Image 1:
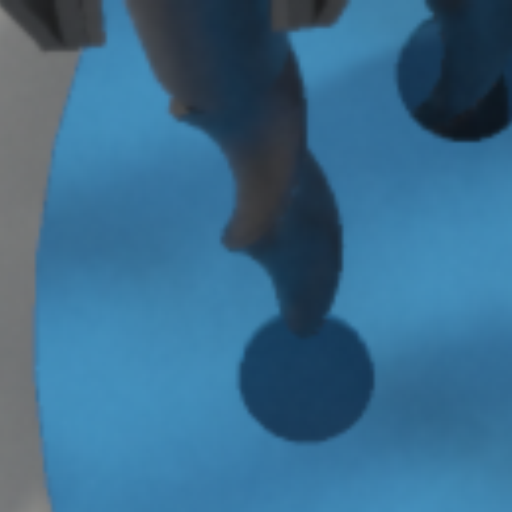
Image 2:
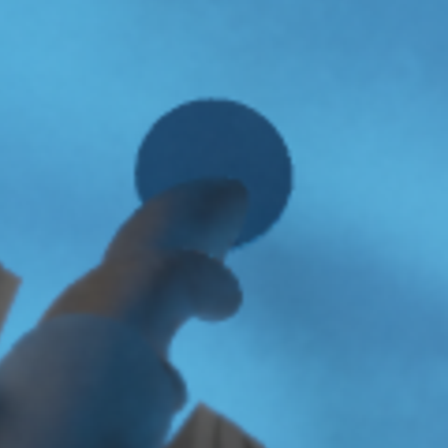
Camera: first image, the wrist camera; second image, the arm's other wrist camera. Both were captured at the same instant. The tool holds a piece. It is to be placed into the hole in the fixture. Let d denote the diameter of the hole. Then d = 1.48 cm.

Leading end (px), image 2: (203, 235)
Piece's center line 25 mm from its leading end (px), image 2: (155, 302)
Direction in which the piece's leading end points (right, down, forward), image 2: [0.10, -0.27, 0.96]
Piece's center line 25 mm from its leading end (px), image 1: (265, 181)
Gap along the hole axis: 24 mm
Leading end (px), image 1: (299, 283)
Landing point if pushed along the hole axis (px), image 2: (213, 169)
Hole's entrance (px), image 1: (306, 375)
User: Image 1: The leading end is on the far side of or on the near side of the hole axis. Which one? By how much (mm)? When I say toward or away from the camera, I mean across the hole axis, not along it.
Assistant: 0 mm
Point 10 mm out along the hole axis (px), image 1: (305, 341)
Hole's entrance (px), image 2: (213, 176)
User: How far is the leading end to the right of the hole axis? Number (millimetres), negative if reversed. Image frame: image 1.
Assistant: 0
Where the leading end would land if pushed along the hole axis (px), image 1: (301, 371)
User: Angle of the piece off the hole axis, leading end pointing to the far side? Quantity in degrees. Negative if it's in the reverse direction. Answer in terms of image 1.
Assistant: 2
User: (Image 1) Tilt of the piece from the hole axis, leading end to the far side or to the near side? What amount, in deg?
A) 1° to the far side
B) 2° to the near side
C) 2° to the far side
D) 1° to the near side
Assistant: C
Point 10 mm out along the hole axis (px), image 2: (209, 202)
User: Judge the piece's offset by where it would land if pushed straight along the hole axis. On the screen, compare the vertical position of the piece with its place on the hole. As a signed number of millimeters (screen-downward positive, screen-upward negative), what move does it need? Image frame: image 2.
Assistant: +1 mm
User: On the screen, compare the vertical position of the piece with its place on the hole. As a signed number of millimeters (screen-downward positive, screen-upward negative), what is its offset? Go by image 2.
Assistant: -1 mm
